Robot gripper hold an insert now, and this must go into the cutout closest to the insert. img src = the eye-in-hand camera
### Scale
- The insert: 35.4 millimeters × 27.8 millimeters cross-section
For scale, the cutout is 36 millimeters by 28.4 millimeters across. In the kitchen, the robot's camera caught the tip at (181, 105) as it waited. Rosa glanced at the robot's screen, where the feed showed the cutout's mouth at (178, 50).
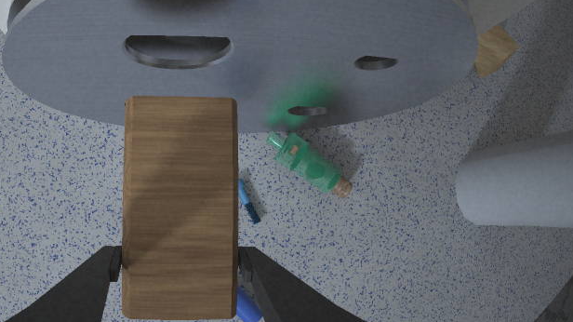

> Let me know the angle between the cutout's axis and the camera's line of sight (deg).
67
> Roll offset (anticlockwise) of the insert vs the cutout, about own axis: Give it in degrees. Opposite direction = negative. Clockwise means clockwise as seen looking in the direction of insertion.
0
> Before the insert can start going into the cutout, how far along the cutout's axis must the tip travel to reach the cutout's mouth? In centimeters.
2.03 cm
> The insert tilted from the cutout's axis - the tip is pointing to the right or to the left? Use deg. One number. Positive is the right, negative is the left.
0
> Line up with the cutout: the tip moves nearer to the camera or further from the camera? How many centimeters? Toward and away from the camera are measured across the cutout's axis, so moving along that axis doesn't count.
0.28 cm further
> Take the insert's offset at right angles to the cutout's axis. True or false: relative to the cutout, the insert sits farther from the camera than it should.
False
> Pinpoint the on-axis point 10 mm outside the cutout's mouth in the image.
(177, 77)
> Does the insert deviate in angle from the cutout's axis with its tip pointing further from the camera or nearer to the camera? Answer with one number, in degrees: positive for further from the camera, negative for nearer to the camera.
0
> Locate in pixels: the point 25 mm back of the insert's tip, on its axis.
(180, 184)
